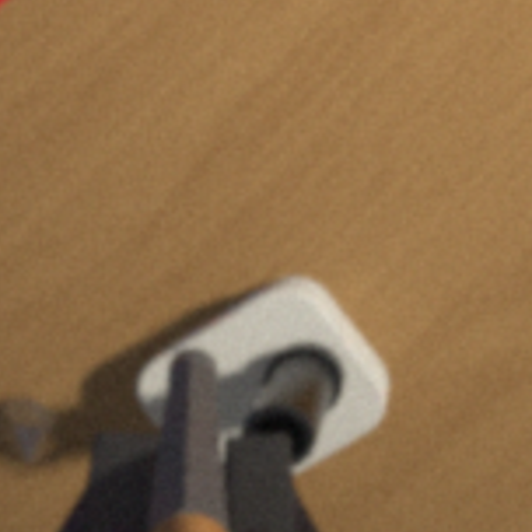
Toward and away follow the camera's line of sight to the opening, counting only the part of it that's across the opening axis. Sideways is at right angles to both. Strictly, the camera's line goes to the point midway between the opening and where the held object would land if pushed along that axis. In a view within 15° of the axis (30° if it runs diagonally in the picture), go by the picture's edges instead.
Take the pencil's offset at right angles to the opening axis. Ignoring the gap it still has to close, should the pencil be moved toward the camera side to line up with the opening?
No
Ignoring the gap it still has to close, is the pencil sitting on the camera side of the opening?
Yes
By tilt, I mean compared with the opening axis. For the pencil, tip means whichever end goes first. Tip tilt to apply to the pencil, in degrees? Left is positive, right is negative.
-9°
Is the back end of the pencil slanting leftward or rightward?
It slants rightward.
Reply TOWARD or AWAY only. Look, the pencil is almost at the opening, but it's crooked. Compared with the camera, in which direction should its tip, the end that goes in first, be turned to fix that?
TOWARD
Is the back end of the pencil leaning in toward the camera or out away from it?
toward
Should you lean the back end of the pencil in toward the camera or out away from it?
away
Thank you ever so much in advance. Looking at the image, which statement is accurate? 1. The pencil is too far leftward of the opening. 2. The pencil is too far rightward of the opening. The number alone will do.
1
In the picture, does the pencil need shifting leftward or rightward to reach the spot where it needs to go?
It needs shifting rightward.
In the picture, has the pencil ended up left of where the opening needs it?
Yes
